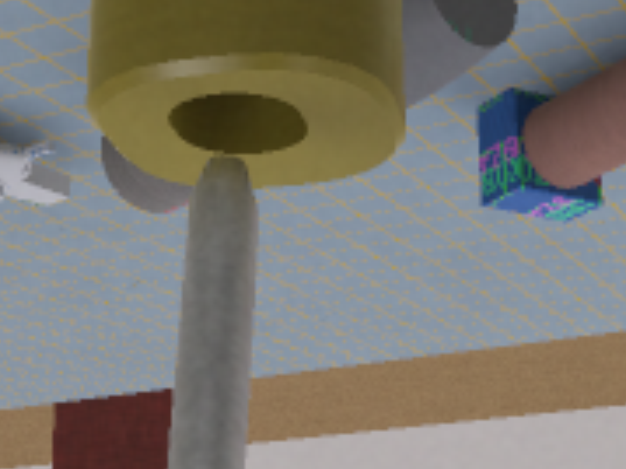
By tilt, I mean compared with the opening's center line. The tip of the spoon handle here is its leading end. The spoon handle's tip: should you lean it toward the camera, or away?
toward
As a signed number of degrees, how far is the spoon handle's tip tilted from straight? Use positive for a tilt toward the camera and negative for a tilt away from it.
-9°
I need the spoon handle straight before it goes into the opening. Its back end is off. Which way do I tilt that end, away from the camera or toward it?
Away from the camera.
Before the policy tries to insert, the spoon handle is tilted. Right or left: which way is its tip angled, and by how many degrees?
Right, 3 degrees
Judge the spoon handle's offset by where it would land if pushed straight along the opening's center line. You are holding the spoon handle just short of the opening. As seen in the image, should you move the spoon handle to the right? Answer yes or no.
Yes
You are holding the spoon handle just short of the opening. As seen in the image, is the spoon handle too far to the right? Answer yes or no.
No
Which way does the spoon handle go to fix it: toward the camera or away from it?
Away from the camera, 4 mm.
